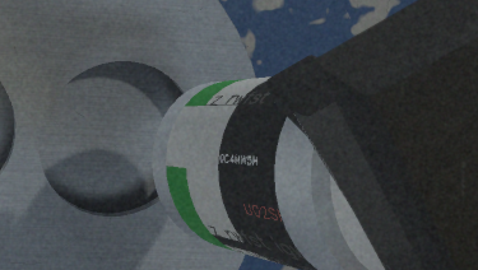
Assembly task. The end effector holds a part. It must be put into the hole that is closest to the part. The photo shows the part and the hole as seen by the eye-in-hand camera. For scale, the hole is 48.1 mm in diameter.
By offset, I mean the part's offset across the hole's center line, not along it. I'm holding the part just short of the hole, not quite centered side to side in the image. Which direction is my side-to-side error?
Rightward.
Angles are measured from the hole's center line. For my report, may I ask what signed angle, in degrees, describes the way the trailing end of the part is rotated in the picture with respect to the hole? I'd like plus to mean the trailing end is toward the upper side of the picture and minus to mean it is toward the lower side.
+15°
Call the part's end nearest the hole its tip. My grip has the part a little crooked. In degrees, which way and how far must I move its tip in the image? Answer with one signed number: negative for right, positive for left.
-13°
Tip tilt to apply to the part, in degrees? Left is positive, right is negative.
-13°
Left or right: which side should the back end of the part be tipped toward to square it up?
Left
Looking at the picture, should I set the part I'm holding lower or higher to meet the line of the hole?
lower
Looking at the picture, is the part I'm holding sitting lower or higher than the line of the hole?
higher
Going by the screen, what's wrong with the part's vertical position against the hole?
It's high
